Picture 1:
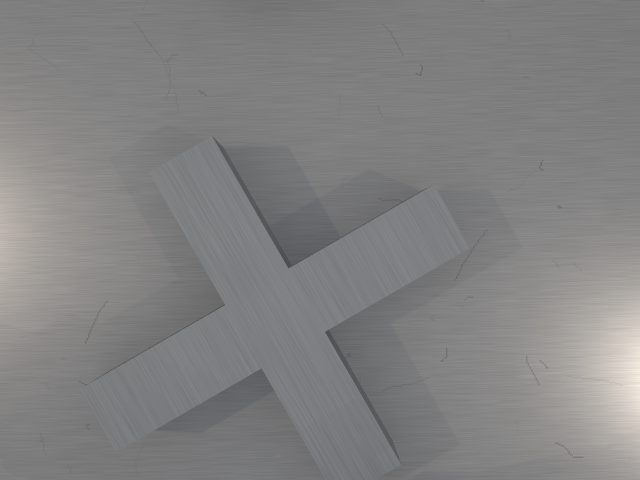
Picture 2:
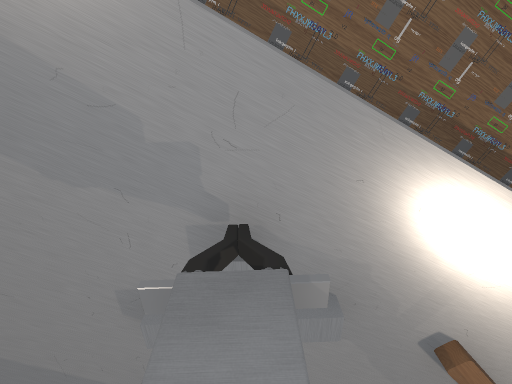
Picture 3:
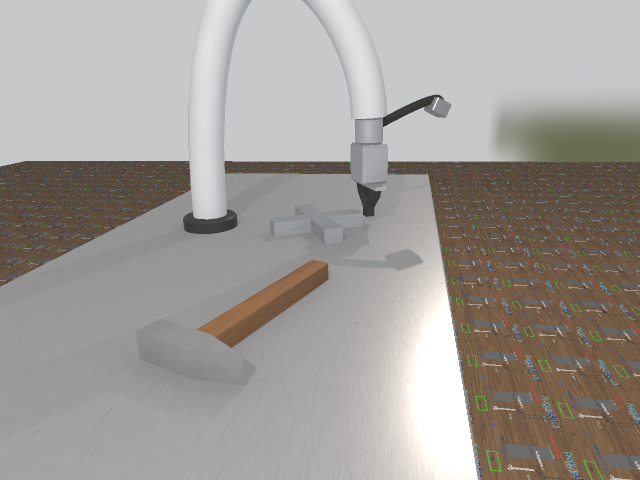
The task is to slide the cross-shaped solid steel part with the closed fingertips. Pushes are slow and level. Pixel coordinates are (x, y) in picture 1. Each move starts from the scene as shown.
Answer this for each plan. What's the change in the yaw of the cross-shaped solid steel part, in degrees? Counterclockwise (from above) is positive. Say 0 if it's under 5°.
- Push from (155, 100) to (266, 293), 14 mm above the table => 0
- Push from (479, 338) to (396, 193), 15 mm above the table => 24
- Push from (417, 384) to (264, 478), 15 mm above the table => -37
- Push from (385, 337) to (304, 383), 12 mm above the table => -19
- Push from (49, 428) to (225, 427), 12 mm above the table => 19
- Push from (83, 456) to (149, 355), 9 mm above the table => -9
